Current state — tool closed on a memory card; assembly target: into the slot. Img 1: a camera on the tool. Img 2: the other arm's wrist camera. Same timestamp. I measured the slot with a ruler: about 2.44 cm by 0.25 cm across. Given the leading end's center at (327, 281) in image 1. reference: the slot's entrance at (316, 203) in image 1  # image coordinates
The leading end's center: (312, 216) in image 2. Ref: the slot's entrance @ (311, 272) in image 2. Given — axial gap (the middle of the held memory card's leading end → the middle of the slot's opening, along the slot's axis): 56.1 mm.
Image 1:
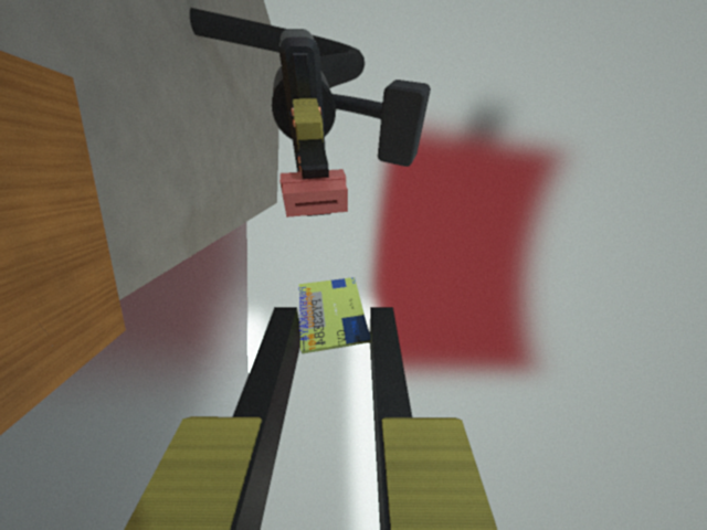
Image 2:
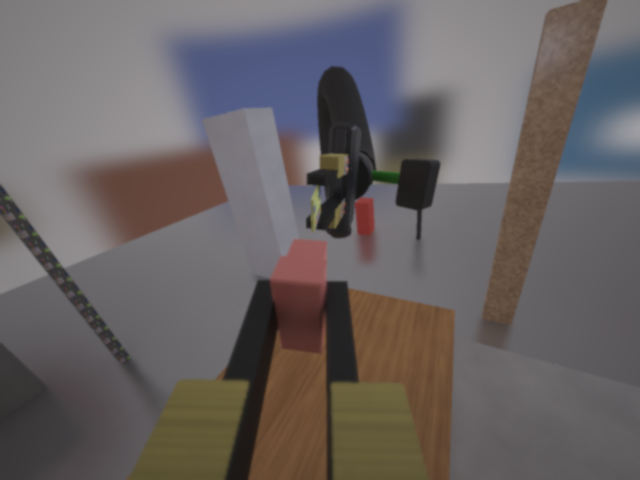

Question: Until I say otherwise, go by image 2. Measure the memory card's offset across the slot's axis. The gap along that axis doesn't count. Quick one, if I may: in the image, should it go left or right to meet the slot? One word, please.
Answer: right
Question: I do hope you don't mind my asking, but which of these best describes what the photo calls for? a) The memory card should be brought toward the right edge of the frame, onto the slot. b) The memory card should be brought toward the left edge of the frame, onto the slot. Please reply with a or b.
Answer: a
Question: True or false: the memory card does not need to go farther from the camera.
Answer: True
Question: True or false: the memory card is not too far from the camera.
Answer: False
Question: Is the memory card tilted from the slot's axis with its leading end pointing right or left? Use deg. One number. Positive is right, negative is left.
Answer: 0
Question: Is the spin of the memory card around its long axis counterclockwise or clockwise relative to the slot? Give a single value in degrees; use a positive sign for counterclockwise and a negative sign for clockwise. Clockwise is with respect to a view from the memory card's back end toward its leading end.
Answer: 0
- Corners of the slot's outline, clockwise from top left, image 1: (294, 203), (337, 199), (337, 203), (295, 207)
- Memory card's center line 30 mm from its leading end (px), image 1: (336, 341)
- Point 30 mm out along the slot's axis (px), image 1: (321, 231)
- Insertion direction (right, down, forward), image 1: [-0.18, -0.64, 0.75]
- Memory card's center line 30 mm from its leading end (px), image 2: (319, 199)
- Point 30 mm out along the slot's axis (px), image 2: (320, 238)
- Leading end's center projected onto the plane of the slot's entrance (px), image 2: (292, 270)
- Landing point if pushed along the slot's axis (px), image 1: (317, 217)
